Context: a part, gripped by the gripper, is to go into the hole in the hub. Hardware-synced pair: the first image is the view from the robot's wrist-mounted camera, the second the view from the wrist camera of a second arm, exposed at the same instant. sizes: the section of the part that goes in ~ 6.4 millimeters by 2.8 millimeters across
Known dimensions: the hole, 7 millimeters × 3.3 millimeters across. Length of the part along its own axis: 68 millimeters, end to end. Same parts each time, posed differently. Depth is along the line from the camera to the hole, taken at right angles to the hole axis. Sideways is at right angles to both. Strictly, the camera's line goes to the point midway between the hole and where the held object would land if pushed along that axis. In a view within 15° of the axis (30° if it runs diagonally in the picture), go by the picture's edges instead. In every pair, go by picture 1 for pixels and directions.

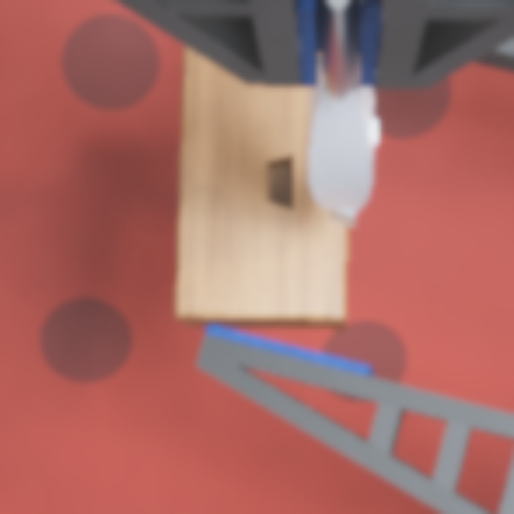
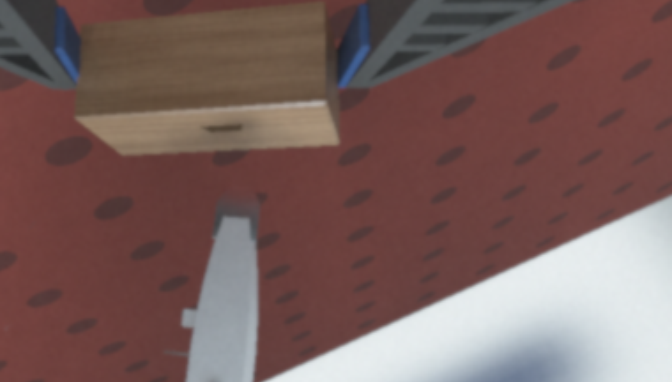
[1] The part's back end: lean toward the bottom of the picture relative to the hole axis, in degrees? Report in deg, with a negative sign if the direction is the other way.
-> -6

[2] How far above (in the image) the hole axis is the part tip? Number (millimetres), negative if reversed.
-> -5.0
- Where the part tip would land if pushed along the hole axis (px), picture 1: [341, 221]

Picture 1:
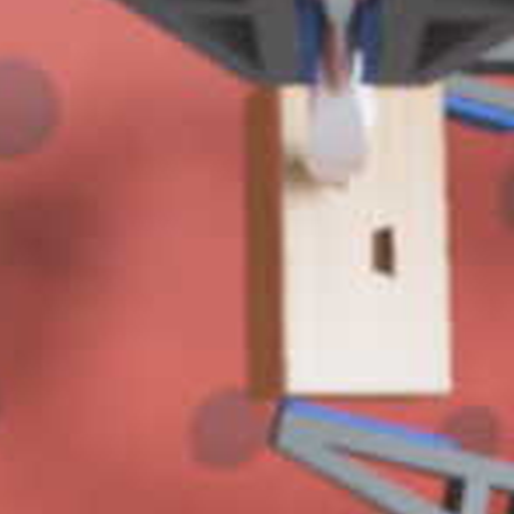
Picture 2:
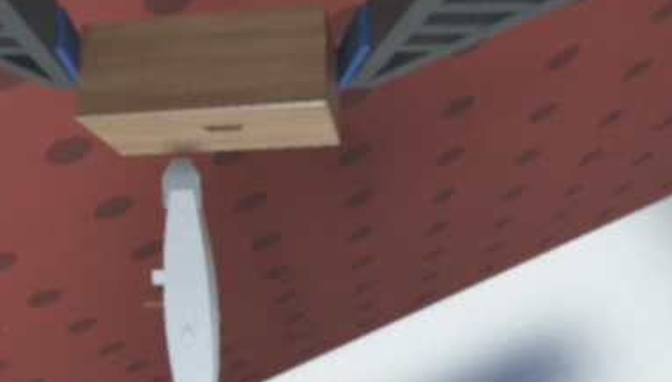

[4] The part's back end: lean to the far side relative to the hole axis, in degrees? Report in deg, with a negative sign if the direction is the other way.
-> -18

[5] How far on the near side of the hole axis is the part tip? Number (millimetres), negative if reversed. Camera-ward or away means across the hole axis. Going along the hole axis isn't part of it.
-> 2.0
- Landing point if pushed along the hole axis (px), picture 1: [329, 176]

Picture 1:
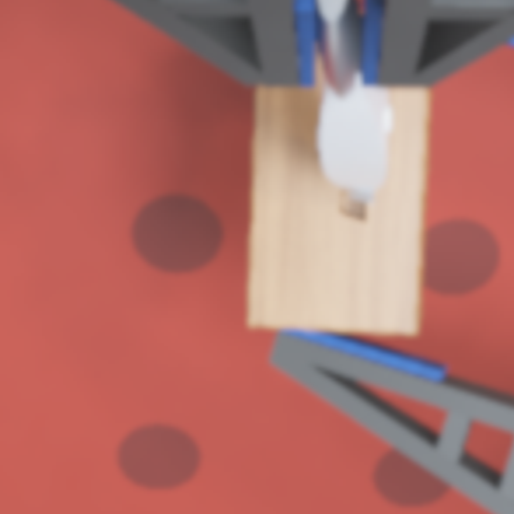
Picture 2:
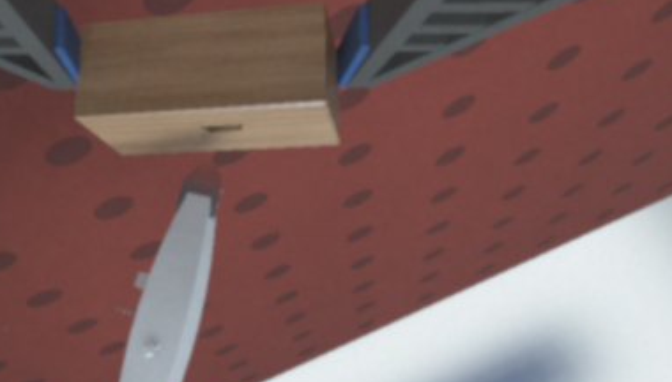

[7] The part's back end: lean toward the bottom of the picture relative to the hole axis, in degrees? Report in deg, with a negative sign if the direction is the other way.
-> -14

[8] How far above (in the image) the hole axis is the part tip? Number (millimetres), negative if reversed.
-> 1.4
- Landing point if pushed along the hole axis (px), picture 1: [367, 181]

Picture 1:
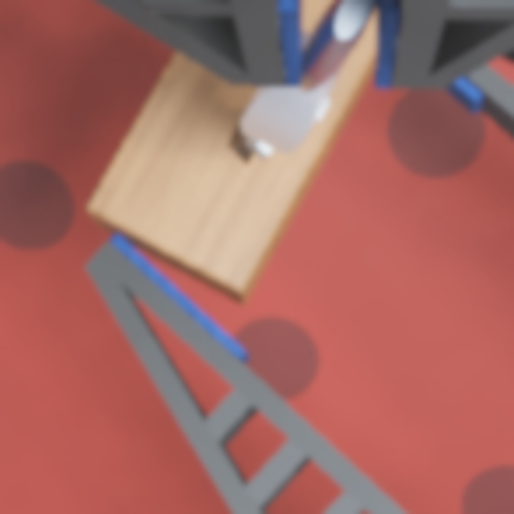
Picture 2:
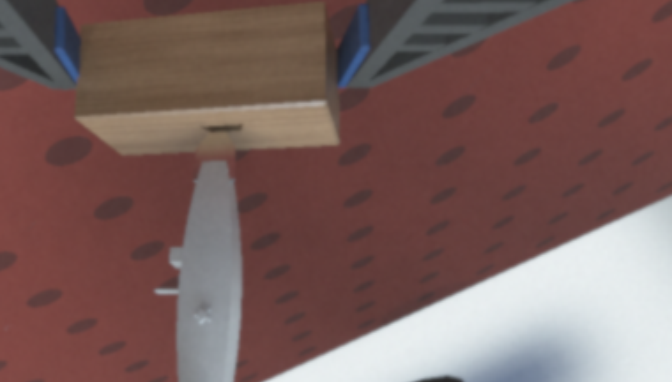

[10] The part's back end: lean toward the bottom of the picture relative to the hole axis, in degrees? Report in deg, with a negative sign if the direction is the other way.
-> 3

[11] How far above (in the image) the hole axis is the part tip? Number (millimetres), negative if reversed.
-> -0.4
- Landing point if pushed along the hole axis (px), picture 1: [262, 137]

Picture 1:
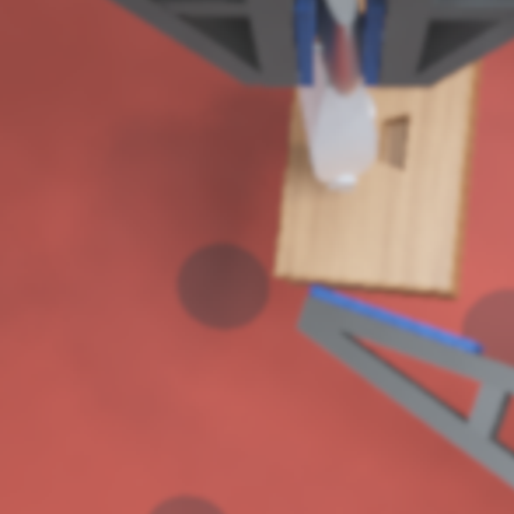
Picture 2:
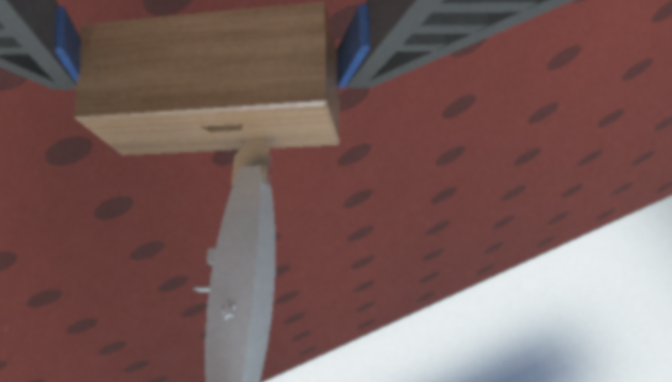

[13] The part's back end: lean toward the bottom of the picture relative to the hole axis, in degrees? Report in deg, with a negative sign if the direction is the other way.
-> -3

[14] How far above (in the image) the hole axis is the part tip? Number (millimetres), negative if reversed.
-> -3.6
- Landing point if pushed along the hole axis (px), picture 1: [337, 172]

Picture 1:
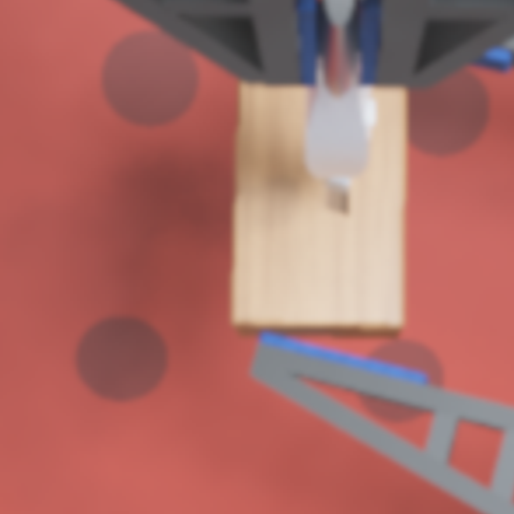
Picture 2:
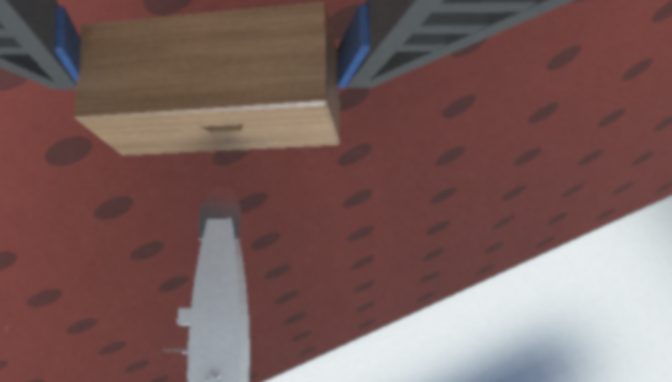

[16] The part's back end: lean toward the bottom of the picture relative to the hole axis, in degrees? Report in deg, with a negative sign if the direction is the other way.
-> 0

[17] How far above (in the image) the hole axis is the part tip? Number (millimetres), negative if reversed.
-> 0.0
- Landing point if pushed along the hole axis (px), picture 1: [336, 188]
